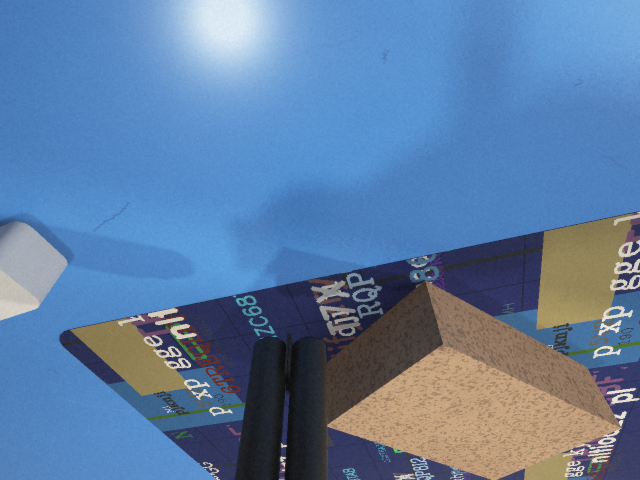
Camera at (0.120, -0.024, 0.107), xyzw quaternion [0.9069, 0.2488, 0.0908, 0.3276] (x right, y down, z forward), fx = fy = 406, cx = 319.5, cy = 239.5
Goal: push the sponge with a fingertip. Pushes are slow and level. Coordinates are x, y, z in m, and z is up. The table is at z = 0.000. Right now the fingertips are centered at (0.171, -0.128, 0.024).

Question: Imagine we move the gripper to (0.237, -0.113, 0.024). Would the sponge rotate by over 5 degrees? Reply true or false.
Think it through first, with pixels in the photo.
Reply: The push goes from (290, 345) to (469, 378).
In the photo, it goes mostly right.
The center of mass is at (464, 394). Projected to the push's height, it's at (471, 417).
The push's line passes above the center of mass.
Pushing right, above the center of mass, turns it clockwise.
Answer: true

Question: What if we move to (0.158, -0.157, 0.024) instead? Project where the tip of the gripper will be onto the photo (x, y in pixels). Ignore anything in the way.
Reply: (222, 375)
